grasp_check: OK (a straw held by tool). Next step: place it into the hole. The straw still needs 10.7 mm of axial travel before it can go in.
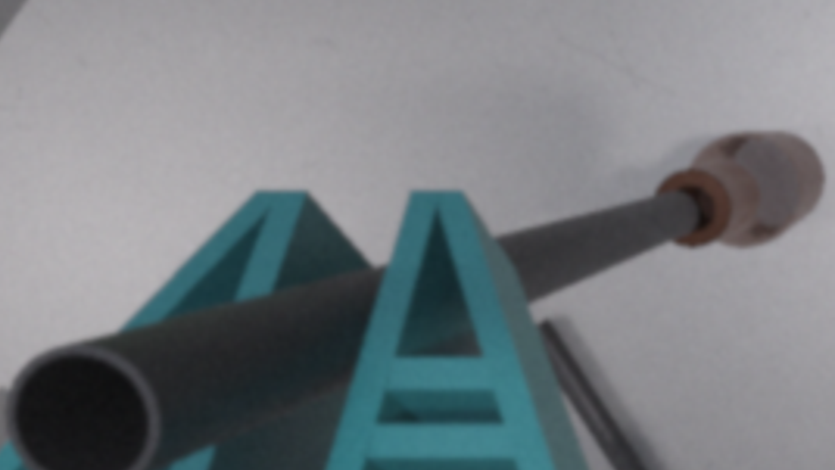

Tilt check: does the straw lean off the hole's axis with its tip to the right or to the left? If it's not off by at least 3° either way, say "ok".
ok

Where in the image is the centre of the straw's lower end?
(675, 214)

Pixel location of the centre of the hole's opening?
(691, 208)

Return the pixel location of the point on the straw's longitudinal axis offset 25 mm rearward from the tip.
(639, 226)

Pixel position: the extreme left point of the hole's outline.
(667, 208)

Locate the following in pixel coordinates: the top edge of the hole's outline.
(690, 184)

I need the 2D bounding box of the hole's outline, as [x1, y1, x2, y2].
[667, 184, 715, 232]

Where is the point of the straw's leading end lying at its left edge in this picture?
(652, 214)

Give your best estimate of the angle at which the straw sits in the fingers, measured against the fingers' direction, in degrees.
56

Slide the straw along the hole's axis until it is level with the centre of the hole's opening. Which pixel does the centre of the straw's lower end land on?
(687, 210)
